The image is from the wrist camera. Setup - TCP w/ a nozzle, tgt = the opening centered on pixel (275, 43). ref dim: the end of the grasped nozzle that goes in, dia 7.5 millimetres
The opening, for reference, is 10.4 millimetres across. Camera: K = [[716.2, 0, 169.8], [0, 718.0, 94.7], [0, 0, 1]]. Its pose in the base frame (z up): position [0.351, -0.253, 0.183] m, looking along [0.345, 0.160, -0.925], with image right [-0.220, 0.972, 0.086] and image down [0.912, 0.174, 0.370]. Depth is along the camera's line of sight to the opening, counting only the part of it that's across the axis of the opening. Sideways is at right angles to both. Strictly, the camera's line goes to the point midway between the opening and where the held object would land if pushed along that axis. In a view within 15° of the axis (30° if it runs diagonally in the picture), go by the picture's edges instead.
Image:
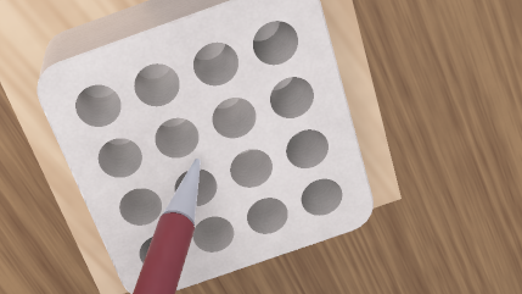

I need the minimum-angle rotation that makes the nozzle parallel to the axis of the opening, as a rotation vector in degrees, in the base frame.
[-15, -25, 0]
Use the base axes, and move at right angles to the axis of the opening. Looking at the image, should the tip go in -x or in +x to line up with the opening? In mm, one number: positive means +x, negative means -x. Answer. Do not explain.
-31.0
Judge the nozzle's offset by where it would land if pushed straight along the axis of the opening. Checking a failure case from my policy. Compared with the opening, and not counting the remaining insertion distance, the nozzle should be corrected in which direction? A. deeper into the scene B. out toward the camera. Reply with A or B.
B
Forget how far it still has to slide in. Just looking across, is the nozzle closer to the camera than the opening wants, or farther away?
farther away
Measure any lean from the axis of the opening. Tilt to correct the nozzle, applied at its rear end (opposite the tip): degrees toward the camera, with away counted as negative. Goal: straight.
12°
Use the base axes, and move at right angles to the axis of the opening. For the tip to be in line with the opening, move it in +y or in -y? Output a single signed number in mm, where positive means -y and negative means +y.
-11.0
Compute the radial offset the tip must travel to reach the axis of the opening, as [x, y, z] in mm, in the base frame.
[-31.0, 11.0, 0.0]
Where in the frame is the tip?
(197, 160)
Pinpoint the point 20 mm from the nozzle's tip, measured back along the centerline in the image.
(175, 227)
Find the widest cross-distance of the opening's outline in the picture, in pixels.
47
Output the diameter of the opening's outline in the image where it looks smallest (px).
42
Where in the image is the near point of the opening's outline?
(267, 23)
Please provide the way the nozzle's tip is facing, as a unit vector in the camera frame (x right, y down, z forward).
[0.27, -0.66, 0.70]
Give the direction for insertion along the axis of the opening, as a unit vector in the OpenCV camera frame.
[-0.09, -0.37, 0.93]
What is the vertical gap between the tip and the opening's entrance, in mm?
2.2
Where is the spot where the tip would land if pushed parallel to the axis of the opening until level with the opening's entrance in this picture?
(196, 156)
